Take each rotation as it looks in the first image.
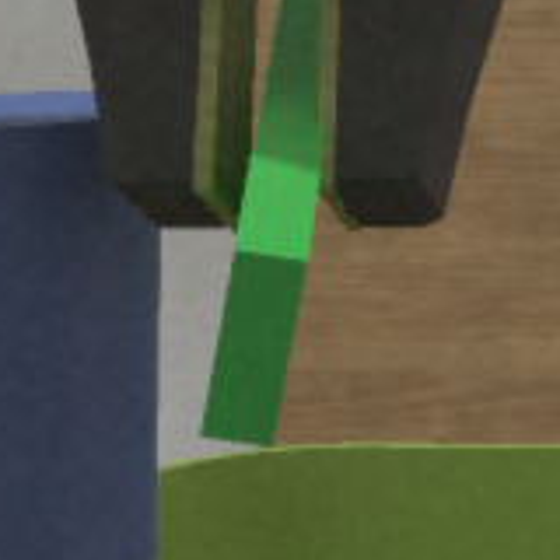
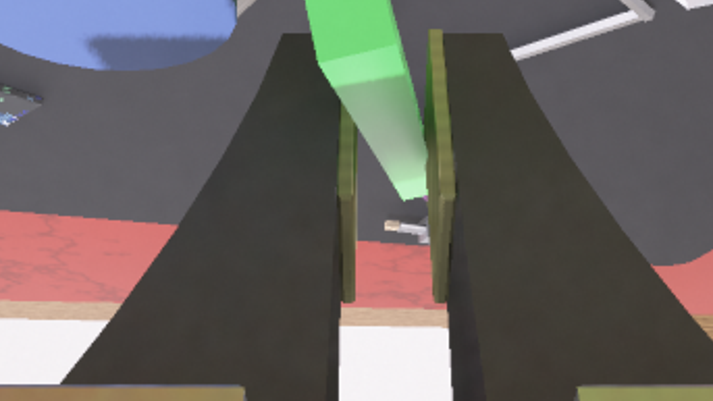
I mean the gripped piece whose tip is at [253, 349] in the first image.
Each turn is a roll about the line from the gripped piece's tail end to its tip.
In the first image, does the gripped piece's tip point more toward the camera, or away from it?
toward
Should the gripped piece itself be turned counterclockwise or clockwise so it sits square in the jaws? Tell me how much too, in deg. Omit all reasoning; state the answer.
counterclockwise, 13 degrees
